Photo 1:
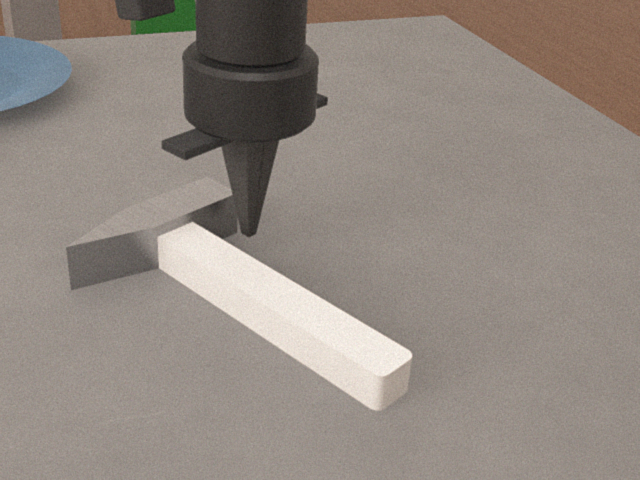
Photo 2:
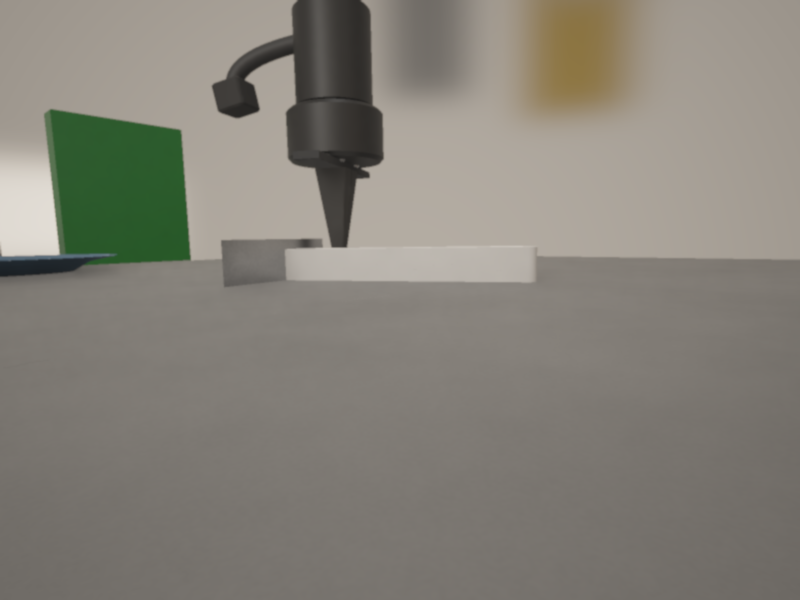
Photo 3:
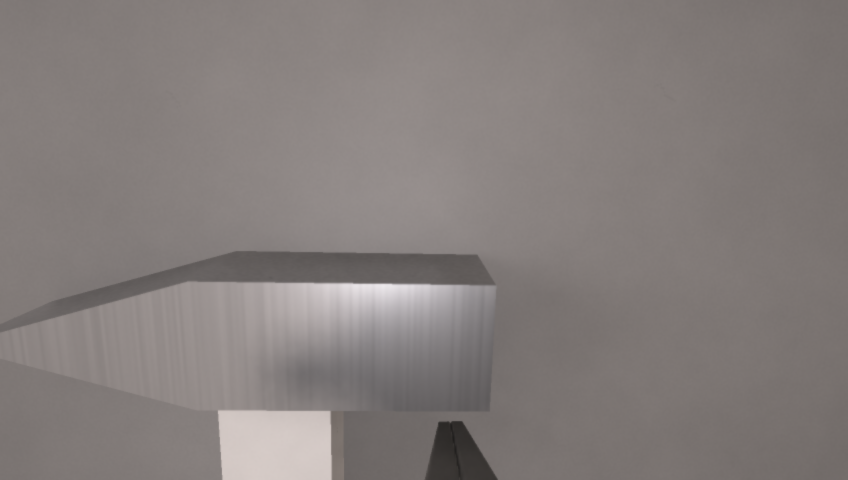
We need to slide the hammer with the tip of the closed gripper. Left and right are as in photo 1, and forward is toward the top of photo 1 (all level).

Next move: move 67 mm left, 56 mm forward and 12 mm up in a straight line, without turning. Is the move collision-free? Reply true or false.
false
